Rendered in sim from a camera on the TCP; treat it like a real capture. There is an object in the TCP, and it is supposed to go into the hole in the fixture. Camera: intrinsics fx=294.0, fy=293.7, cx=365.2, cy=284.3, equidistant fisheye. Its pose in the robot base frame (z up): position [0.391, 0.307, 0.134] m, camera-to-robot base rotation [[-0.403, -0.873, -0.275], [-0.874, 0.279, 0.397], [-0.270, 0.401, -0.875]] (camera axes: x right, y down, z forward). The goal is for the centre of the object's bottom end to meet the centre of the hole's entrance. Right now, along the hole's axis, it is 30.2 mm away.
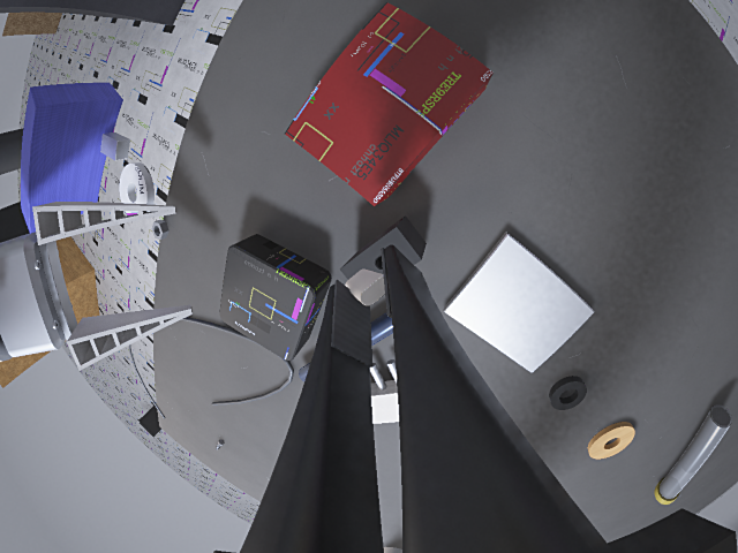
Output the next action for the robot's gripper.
Swing the object's tail end 26° left and 18° down in the image, pivoting on its leading end. Shift the object 3 mm right and 3 mm down in the image. Then guide it straight in.
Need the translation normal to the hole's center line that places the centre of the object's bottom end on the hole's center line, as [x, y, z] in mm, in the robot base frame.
[-4.3, -1.0, 0.0]
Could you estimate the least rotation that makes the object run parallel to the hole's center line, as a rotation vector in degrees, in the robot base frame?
[-32, -6, 0]
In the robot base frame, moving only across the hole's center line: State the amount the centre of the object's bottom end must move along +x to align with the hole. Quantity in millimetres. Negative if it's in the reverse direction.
-4
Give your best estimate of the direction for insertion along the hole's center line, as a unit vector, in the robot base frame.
[0.00, 0.00, -1.00]
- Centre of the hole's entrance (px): [386, 259]
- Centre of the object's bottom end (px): [357, 280]
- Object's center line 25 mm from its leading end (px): [375, 289]
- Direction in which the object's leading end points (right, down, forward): [-0.19, -0.11, 0.98]
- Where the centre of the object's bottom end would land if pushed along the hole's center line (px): [379, 251]
